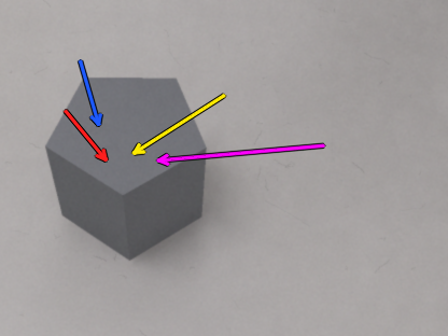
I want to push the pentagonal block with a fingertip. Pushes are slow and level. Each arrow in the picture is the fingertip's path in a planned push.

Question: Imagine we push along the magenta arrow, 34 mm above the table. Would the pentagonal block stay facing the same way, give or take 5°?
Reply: No
